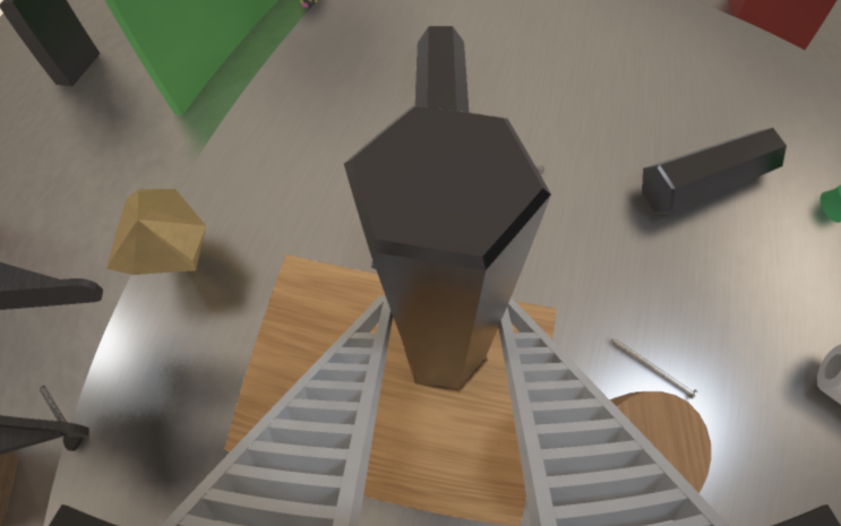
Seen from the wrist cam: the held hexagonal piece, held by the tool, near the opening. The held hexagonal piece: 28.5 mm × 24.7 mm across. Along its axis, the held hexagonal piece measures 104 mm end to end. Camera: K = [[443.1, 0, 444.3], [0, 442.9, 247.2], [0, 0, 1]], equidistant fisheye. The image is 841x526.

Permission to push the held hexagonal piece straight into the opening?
Yes. It's lined up and straight, so guide it straight in.
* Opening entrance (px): (445, 351)
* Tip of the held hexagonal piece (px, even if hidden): (444, 351)
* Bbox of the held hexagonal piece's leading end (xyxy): [409, 319, 479, 385]
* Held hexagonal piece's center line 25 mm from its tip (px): (444, 333)
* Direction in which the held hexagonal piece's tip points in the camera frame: [0.00, 0.44, 0.90]
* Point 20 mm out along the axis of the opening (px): (444, 338)
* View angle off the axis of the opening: 12°
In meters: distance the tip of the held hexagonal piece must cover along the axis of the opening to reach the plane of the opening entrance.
Hard to tell when looking along the axis: about 0.0000 to 0.0110 m. A look from the side would help.
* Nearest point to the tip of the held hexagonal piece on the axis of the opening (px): (445, 350)
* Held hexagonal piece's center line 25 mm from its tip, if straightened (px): (444, 333)
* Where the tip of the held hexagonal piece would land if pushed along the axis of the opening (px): (444, 353)
